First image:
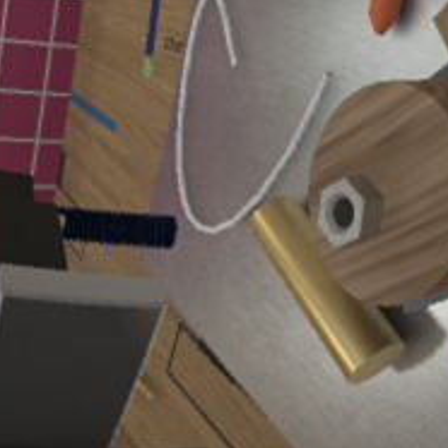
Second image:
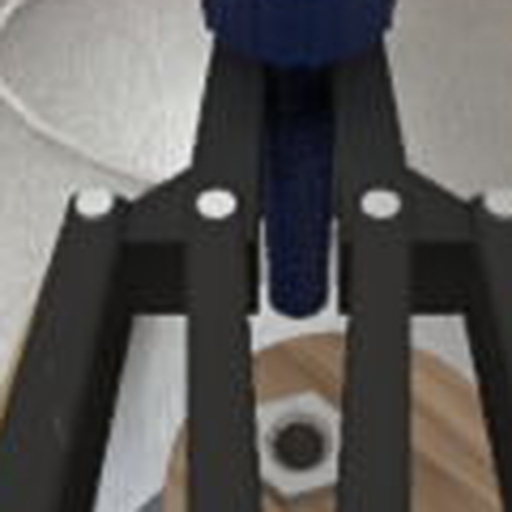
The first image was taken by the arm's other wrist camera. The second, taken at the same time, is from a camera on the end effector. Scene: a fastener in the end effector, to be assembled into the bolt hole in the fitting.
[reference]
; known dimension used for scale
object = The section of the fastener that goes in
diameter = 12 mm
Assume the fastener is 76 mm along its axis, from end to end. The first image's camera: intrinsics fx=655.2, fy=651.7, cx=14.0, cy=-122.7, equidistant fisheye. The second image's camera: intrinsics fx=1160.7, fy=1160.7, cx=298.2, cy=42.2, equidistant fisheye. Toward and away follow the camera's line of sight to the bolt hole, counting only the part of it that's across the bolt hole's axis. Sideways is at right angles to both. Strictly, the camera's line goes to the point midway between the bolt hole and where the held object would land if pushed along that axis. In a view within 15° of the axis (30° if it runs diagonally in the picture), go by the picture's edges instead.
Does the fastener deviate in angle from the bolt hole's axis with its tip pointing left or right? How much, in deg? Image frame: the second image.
0 degrees
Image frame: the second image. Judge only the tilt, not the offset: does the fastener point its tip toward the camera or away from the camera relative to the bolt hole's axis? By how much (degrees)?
Toward, 12 degrees
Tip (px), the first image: (172, 232)
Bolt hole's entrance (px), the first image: (339, 213)
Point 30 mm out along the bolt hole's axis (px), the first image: (277, 222)
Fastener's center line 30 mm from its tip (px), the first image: (81, 225)
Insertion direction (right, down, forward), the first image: [0.96, 0.15, 0.22]
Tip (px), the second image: (298, 296)
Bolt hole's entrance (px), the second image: (299, 442)
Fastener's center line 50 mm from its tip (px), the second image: (298, 84)
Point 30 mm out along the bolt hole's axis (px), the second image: (298, 391)
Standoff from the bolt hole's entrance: 72.6 mm
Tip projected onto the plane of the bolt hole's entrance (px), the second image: (299, 442)
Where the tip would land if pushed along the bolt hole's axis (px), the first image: (339, 213)
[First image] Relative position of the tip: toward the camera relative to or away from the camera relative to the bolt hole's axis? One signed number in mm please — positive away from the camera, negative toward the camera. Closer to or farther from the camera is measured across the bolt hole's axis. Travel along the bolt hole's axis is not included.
-0.2
